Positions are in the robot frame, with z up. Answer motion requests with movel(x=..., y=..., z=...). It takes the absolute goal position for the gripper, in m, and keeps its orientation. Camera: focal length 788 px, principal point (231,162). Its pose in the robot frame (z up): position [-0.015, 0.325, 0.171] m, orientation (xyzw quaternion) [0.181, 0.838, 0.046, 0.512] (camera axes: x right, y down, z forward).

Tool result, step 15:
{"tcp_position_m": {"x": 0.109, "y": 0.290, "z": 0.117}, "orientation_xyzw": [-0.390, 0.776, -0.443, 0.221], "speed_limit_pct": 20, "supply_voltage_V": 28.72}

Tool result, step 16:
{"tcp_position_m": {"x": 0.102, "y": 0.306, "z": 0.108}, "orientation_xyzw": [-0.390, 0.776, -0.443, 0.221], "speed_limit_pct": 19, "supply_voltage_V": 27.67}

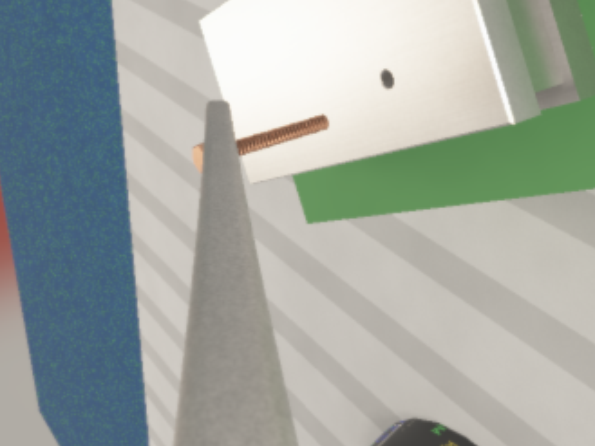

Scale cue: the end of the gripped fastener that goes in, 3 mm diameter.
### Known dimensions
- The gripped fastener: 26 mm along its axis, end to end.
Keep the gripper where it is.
movel(x=0.102, y=0.306, z=0.108)

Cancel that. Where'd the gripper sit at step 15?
{"x": 0.109, "y": 0.290, "z": 0.117}

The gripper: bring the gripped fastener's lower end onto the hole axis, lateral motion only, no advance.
movel(x=0.100, y=0.302, z=0.108)
